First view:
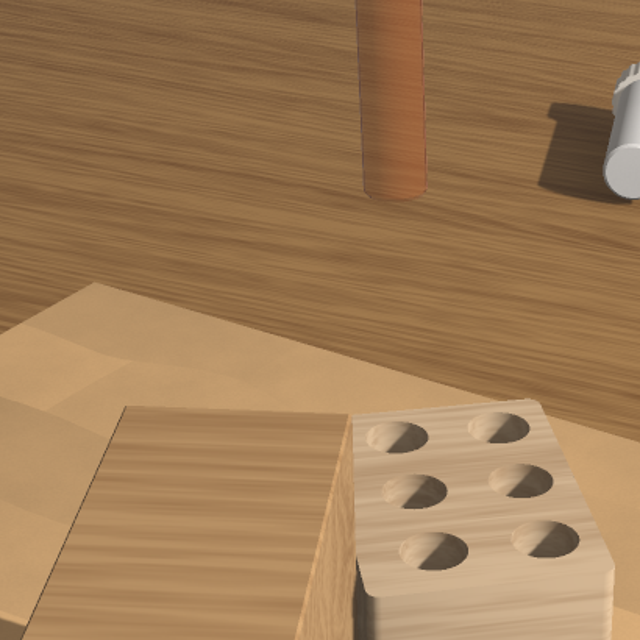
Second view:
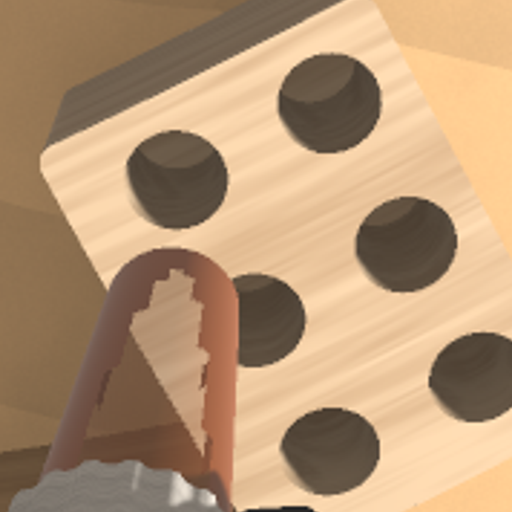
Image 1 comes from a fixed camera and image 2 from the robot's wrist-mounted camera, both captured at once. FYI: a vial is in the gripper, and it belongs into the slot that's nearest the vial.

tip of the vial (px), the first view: [395, 192]
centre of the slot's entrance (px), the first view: [396, 437]
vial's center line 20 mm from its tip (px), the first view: [392, 108]
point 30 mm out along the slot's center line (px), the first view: [395, 327]
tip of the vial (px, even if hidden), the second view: [172, 307]
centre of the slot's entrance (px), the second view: [175, 180]
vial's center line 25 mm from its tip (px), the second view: [159, 375]
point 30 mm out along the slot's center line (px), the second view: [174, 236]
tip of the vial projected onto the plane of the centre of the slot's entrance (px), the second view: [175, 170]
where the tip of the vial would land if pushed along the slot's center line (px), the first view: [398, 434]
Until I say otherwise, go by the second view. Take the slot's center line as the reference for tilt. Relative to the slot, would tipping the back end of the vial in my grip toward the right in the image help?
Yes
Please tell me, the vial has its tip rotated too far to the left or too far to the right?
Too far to the right.
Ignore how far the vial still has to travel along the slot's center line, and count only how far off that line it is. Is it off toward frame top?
Yes
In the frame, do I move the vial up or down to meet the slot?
down
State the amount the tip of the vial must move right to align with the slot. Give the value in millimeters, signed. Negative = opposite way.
0.0
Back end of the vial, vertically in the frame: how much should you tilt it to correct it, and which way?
3.4°, down
